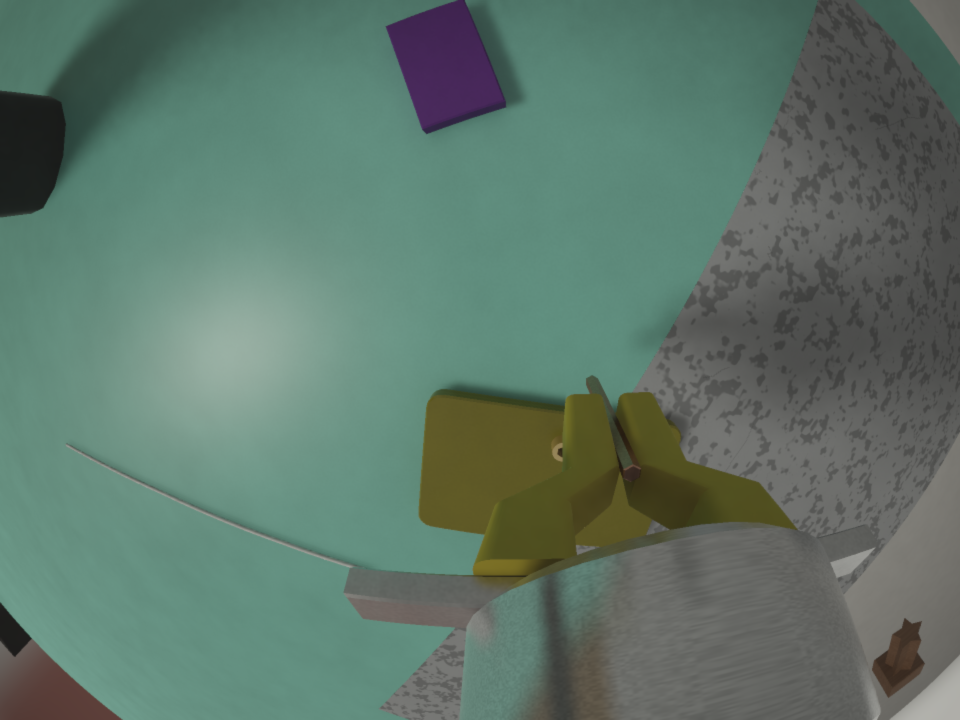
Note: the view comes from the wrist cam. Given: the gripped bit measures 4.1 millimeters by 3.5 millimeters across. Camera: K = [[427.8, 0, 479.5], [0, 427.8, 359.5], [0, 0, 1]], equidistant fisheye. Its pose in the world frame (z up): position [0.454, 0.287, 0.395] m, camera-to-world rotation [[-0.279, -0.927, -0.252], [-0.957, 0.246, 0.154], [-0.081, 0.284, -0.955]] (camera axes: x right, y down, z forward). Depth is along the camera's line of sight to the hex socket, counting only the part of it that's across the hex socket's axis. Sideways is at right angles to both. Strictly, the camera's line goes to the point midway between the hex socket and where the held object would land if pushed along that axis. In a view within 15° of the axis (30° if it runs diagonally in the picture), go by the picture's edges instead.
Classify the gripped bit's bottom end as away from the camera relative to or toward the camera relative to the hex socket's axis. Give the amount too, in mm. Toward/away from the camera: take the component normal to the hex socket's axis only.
toward, 26.4 mm

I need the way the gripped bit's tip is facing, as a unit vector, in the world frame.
[0.01, -0.01, -1.00]

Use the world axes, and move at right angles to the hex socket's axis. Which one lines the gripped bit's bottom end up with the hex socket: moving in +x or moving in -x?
-x

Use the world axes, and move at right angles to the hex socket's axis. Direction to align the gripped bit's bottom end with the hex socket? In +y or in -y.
+y

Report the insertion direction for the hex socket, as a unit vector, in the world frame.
[0.00, 0.00, -1.00]

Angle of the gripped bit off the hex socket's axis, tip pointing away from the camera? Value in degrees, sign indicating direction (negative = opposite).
0

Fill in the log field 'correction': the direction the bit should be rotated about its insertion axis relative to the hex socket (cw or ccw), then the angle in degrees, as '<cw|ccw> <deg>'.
cw 10

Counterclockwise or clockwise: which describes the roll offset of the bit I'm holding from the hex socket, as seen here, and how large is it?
Counterclockwise, 10°.

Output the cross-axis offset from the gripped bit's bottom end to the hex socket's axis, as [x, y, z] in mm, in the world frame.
[-27.4, 13.8, 0.0]
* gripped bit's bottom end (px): (591, 381)
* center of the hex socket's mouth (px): (562, 452)
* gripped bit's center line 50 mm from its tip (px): (629, 468)
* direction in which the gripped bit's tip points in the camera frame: [0.09, -0.30, 0.95]
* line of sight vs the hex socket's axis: 29°
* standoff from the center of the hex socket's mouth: 10.7 mm
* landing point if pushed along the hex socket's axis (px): (586, 370)
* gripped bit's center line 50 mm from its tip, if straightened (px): (632, 465)
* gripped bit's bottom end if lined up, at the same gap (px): (566, 467)
